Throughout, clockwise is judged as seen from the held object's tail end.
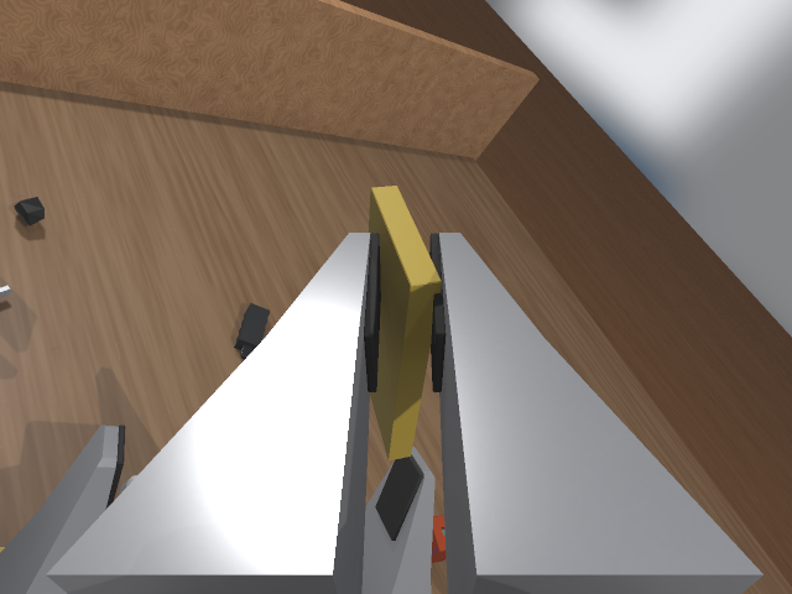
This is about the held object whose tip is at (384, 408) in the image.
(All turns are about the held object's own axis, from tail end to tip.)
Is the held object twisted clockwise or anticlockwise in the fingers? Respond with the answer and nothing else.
Anticlockwise
